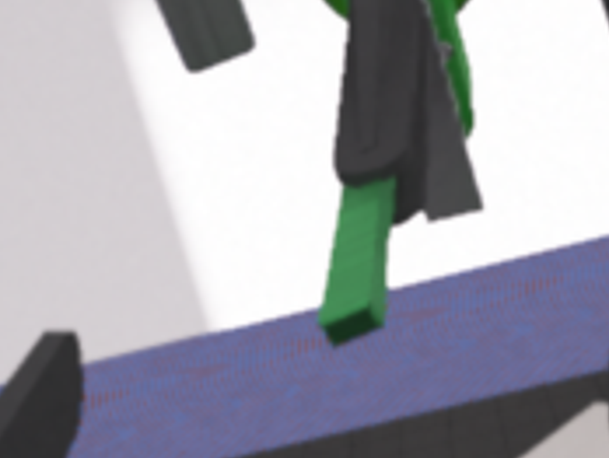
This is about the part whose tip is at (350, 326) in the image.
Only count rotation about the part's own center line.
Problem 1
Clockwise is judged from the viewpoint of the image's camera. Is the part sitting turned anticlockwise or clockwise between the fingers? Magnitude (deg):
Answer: anticlockwise, 10 deg
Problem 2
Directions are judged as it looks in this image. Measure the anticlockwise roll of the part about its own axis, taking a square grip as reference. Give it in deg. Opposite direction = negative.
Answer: 10
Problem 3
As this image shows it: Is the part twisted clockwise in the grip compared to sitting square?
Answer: no
